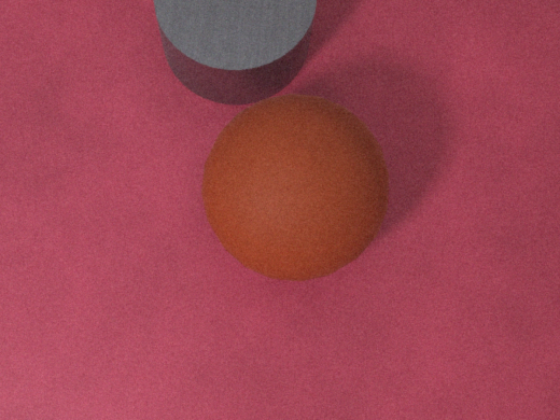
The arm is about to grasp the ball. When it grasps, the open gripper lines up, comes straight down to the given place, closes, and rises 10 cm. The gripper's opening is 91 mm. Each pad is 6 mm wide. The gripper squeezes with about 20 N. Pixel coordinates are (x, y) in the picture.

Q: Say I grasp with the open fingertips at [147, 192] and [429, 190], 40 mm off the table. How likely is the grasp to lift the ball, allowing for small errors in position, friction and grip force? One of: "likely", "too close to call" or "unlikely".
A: too close to call
